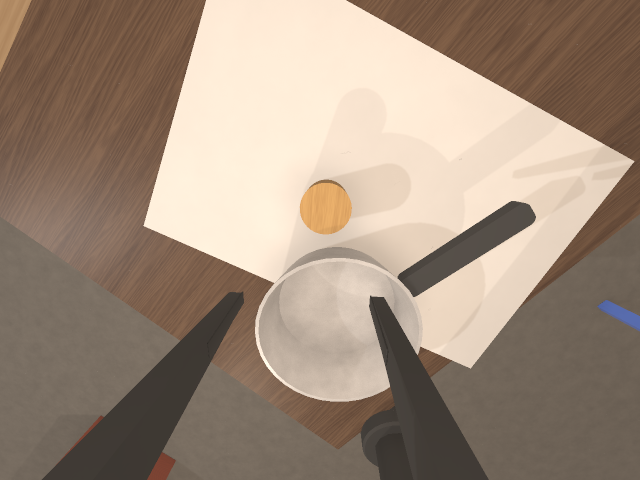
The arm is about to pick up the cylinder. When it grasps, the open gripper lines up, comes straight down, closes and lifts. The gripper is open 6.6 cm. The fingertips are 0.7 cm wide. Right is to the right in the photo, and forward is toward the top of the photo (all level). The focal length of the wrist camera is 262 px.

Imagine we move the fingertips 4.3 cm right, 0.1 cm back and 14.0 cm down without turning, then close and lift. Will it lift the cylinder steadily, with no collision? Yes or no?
No
